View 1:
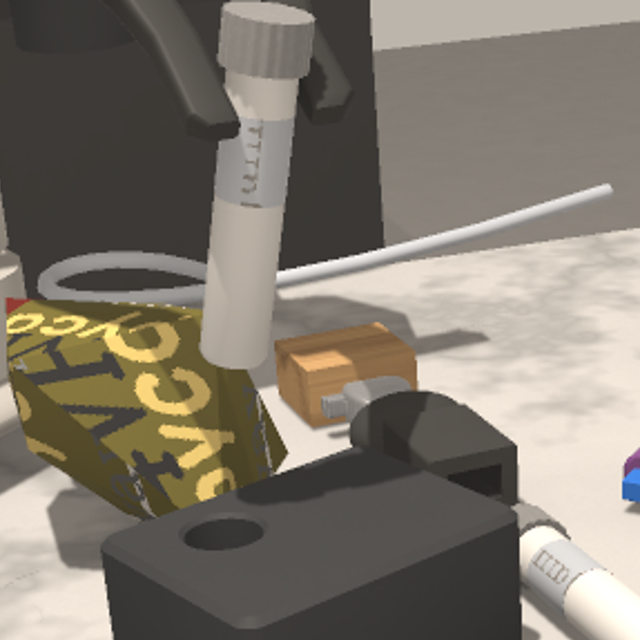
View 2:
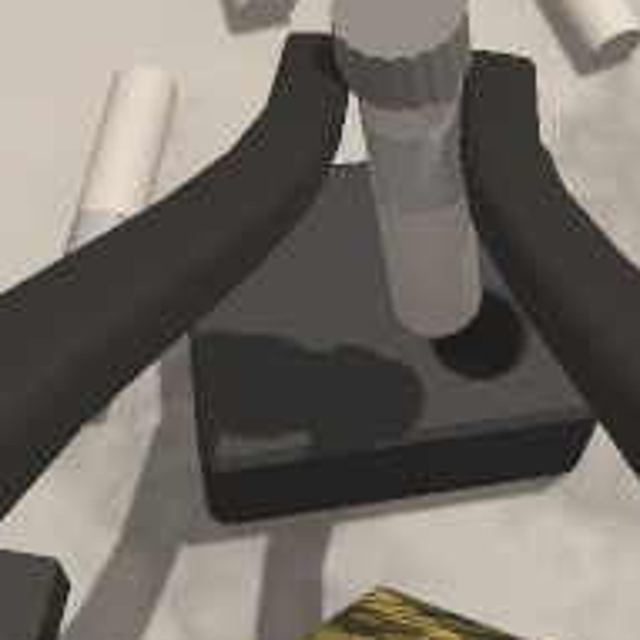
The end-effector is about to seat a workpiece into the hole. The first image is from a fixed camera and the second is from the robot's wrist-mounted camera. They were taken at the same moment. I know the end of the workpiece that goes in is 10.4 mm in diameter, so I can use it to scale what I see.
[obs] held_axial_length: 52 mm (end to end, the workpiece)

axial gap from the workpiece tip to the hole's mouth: 2.5 cm
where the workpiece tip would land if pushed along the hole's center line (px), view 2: x=423, y=378
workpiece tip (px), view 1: x=233, y=356
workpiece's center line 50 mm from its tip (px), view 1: x=267, y=27
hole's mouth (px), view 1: x=223, y=530
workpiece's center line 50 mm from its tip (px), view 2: x=400, y=20
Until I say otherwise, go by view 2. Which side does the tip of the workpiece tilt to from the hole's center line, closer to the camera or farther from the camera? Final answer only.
closer
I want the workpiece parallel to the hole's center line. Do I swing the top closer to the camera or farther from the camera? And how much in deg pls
closer, 6.1°
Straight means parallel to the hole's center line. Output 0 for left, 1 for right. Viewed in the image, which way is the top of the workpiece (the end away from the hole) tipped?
0
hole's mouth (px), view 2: x=478, y=332
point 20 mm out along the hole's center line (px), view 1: x=210, y=409
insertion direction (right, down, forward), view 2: [-0.09, 0.56, 0.82]
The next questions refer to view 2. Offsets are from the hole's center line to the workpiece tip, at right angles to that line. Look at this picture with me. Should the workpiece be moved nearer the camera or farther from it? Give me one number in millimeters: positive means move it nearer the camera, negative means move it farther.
-8 mm
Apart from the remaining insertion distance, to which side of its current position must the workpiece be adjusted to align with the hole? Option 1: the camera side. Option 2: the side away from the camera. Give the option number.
2
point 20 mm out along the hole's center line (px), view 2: x=494, y=269
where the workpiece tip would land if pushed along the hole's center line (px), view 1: x=247, y=504
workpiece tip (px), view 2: x=437, y=301
